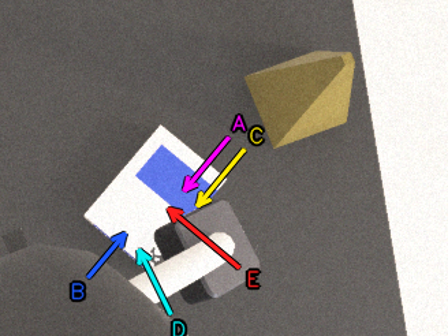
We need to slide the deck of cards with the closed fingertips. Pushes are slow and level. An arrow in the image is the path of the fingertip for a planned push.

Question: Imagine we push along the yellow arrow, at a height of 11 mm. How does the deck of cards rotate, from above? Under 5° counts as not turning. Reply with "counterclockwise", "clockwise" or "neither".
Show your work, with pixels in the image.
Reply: The push goes from (243, 150) to (198, 205).
In the image, it goes mostly down.
The center of mass is at (154, 198).
The push's line passes right of the center of mass.
Pushing down, right of the center of mass, turns it clockwise.
Answer: clockwise
